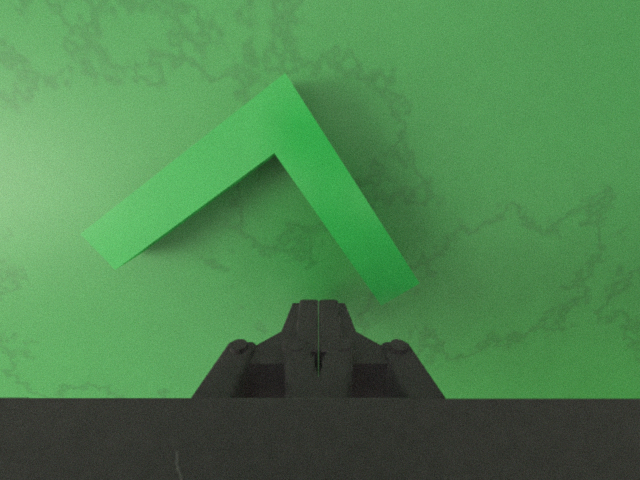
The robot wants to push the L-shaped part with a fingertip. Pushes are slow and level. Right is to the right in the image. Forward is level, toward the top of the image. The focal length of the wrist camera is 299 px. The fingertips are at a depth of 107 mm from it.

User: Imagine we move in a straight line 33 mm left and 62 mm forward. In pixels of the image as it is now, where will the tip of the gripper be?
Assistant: [207, 135]

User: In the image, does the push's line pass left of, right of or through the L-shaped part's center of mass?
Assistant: Left of it

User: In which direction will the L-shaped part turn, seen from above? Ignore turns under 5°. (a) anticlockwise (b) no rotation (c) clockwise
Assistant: c

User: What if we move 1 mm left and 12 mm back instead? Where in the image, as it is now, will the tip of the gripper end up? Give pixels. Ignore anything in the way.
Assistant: [315, 346]

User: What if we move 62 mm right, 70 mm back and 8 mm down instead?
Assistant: [454, 440]

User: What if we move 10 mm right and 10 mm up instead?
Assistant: [349, 335]

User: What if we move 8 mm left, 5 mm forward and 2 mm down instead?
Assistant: [296, 303]
